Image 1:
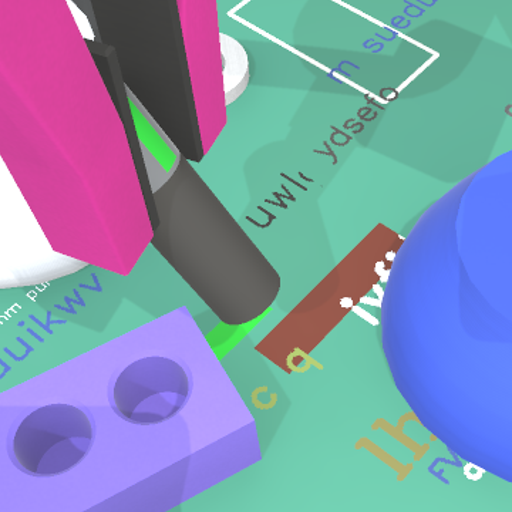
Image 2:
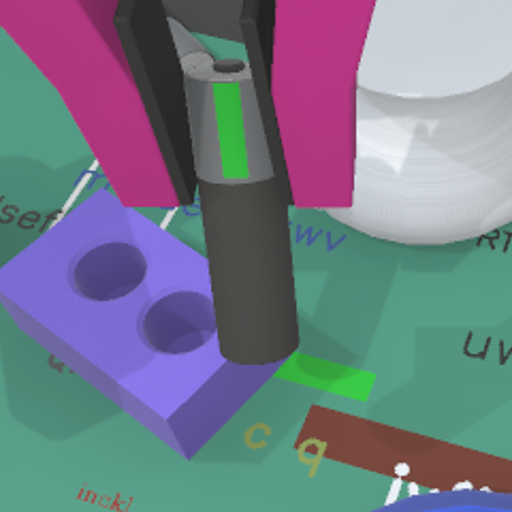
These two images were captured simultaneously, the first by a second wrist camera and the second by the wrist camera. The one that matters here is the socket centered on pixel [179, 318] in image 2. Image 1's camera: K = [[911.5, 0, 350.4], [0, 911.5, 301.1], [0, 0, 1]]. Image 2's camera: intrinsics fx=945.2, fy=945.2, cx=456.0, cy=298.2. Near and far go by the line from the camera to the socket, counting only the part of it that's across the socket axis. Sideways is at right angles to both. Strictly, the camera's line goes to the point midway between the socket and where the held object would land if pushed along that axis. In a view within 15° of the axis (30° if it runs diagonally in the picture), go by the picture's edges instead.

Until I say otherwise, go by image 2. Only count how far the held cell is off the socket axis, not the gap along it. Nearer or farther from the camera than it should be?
nearer
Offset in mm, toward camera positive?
21 mm
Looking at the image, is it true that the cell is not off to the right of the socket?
No
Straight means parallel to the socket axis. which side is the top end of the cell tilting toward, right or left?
right
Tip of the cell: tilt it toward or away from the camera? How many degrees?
Away, 28°
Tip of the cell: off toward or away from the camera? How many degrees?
Toward, 28°
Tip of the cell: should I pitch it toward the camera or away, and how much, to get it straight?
Away, 28°
